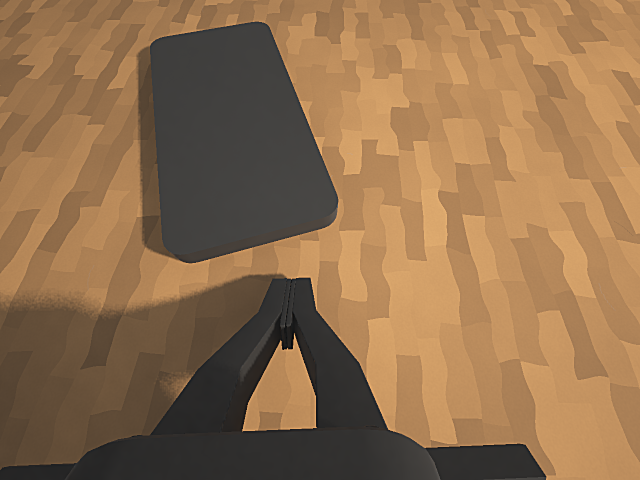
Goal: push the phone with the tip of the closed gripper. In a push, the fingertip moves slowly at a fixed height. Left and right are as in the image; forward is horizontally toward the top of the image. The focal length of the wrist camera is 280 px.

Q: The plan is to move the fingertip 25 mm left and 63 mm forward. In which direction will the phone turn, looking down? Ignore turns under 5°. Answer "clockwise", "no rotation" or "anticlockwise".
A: no rotation

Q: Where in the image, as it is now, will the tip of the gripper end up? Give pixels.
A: [246, 165]

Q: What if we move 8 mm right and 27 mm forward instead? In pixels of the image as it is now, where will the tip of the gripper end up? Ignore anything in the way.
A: [312, 228]
